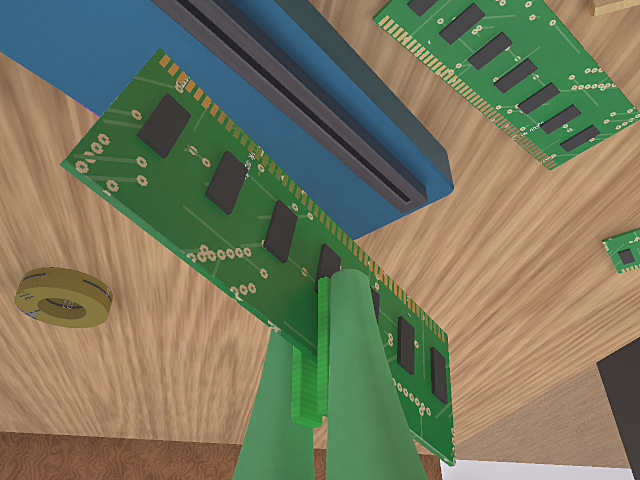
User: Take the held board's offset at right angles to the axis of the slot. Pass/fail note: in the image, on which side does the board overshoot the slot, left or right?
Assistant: Right
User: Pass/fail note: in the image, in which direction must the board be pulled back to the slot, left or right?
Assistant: Left
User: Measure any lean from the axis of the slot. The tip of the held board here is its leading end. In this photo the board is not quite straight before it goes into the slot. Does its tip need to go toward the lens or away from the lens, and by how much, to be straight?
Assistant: Toward the lens, 11°
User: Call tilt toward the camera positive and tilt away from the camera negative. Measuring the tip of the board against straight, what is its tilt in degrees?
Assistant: -11°
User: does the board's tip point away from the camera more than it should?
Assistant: yes
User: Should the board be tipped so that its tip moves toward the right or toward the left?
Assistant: Its tip should move toward the left.
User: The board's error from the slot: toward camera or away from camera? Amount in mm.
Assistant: Toward camera, 11 mm.
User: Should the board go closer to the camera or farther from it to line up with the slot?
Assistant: Farther
